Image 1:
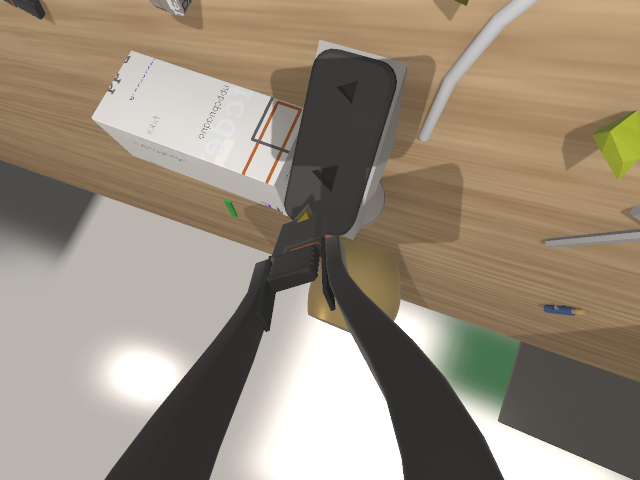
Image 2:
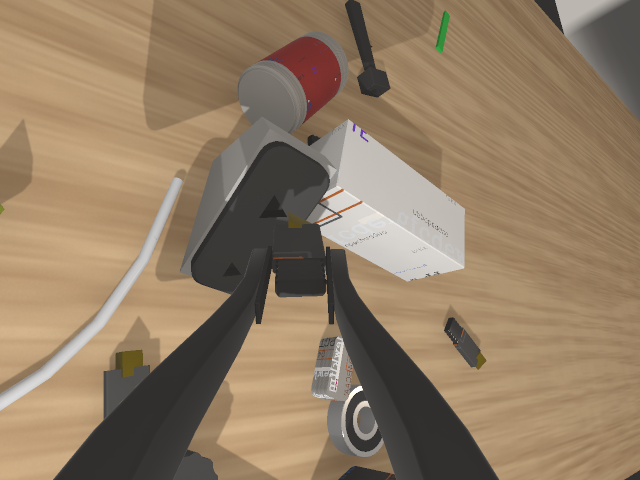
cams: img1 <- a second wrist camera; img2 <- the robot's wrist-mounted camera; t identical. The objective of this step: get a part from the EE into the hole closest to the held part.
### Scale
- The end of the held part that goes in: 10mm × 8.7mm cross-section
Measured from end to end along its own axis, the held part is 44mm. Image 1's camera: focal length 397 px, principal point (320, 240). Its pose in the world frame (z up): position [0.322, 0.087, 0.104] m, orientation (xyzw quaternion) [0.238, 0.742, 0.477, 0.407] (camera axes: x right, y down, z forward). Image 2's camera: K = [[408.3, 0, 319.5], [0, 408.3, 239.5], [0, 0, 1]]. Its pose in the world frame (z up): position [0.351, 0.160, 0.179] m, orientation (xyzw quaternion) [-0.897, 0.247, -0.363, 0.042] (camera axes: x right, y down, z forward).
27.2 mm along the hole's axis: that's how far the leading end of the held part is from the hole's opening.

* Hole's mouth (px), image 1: (327, 176)
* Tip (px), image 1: (306, 217)
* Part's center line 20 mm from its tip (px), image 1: (300, 240)
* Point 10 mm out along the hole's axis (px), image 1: (319, 182)
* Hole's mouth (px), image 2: (273, 210)
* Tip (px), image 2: (296, 223)
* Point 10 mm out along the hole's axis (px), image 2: (278, 221)
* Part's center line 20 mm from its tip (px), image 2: (298, 248)
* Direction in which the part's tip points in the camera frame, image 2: [-0.08, -0.43, 0.90]
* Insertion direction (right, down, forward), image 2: [-0.30, -0.53, 0.80]
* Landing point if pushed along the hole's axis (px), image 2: (279, 191)
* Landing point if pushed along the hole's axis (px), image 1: (327, 196)
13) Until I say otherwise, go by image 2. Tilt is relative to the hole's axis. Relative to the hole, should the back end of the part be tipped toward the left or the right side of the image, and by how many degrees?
Toward the right side, 9 degrees
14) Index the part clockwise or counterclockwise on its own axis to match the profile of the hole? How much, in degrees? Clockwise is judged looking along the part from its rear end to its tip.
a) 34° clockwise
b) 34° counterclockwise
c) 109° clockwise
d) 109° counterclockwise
a
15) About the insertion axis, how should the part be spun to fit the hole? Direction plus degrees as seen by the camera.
CW 34°
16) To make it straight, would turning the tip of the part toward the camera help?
Yes
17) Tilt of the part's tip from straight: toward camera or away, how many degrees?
Away, 12°
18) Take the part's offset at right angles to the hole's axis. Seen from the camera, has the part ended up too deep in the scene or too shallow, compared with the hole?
Too shallow
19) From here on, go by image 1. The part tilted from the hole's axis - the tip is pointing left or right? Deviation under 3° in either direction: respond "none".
Left
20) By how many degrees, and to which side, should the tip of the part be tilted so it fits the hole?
15° to the right
